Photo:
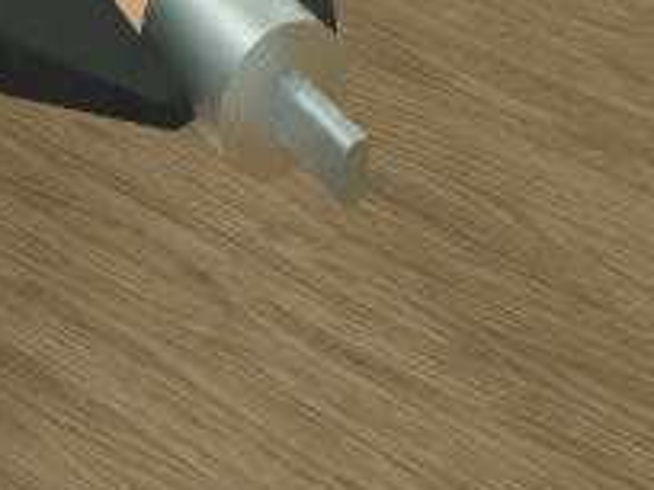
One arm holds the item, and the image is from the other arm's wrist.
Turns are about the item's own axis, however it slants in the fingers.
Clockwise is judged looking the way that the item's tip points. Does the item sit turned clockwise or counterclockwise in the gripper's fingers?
Counterclockwise

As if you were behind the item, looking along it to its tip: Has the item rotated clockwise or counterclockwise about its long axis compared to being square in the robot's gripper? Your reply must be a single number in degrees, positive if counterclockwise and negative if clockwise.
16

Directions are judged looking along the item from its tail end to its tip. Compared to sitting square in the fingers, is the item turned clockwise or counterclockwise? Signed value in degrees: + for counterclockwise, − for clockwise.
16

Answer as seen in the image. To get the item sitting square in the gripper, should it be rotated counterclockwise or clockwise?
Counterclockwise
